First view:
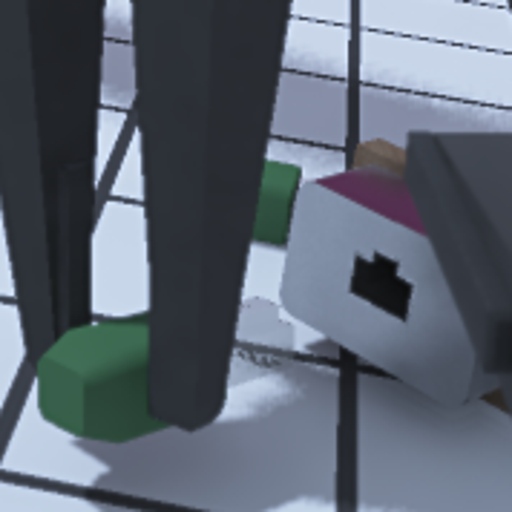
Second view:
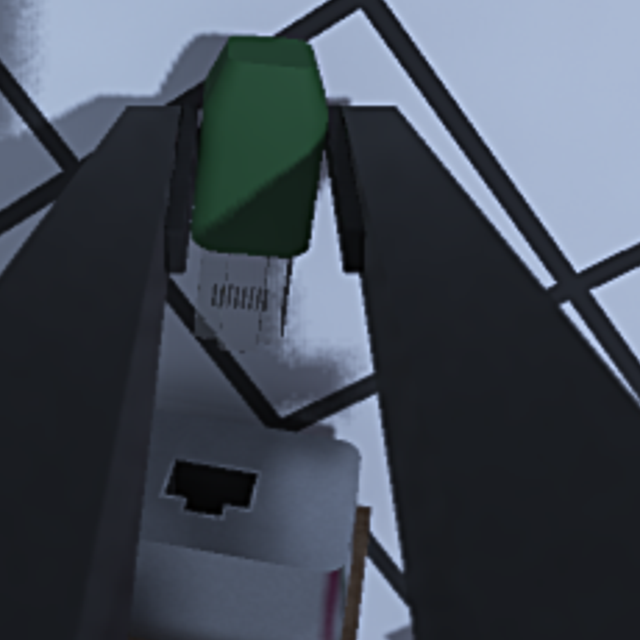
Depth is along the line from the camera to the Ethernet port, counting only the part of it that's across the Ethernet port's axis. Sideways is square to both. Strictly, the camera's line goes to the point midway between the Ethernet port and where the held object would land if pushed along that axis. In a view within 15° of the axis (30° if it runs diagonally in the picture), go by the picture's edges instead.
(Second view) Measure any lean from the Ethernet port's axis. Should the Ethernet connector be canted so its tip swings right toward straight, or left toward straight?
Right
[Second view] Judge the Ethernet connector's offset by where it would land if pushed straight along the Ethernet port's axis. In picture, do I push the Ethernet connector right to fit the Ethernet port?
No
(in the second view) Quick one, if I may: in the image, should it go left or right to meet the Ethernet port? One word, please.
left
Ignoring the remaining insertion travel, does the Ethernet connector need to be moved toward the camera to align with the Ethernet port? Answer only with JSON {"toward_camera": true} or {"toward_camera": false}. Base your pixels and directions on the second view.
{"toward_camera": true}
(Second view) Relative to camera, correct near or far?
Near
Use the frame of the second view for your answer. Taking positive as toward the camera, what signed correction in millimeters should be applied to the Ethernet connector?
+2.5 mm
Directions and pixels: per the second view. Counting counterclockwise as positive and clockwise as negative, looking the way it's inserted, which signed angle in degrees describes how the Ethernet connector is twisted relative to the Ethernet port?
11°
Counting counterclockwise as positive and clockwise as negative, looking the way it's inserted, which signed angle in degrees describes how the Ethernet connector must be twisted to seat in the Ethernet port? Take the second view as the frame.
-11°
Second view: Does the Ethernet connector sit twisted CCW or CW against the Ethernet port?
It sits twisted 11° CCW.
